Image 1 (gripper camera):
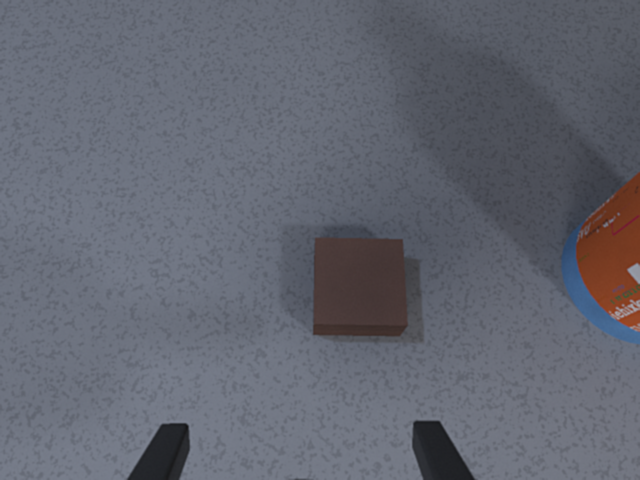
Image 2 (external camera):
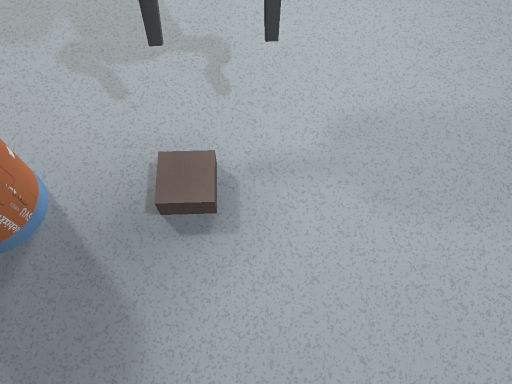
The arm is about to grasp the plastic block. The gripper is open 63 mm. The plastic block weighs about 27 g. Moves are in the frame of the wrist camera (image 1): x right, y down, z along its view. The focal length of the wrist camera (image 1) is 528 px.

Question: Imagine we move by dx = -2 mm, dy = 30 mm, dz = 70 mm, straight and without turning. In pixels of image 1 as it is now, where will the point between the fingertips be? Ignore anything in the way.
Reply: [302, 446]

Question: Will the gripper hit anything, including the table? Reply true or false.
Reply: true

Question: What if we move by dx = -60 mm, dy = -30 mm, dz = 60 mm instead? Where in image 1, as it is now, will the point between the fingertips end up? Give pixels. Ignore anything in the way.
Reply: [155, 303]

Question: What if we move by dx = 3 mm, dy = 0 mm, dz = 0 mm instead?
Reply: [313, 436]
